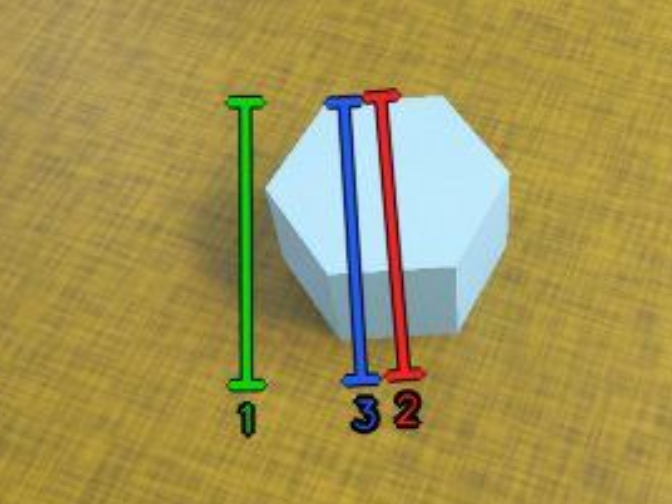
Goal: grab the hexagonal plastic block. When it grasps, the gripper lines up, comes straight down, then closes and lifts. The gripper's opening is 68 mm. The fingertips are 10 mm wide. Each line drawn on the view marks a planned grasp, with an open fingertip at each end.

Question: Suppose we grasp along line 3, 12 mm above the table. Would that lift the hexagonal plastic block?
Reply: Yes.
